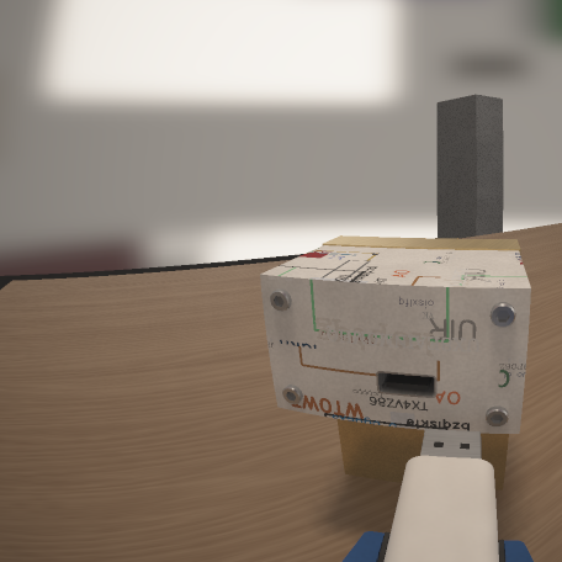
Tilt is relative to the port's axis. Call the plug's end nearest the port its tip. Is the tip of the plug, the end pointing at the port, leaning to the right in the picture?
No

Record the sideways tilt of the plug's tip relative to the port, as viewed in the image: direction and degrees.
Left, 3°

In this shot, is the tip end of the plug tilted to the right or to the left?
It's tilted to the left.

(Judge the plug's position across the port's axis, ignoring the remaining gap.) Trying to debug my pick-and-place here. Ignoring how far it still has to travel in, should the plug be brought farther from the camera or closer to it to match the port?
Closer

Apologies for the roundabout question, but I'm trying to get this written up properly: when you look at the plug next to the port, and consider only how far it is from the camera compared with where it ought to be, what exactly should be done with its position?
Move it closer to the camera

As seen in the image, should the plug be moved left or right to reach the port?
Left
